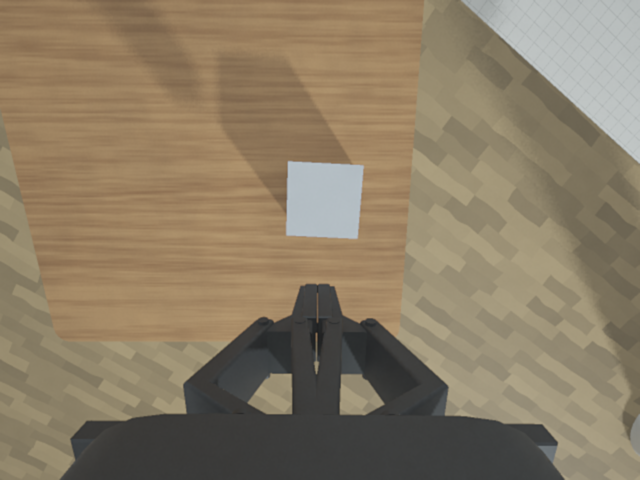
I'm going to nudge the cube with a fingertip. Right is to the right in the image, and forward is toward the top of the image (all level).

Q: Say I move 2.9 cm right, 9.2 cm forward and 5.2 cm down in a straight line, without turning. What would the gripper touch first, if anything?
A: The cube
